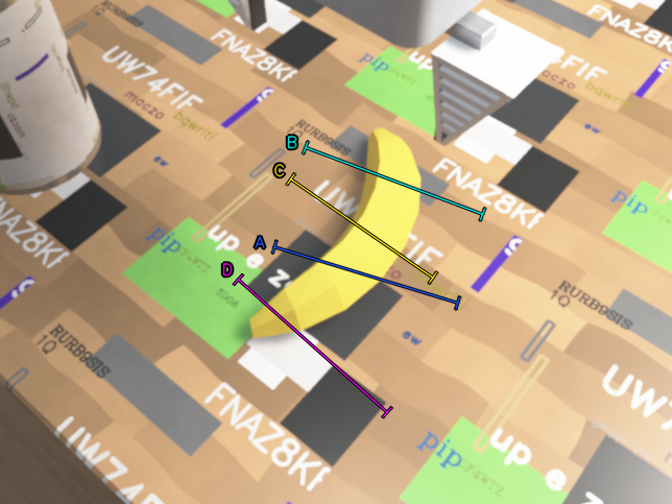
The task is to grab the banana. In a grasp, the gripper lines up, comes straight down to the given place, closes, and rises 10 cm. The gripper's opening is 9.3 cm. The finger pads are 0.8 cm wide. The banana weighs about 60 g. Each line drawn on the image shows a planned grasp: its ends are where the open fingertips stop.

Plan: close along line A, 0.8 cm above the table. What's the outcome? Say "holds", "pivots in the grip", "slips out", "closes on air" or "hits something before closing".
holds
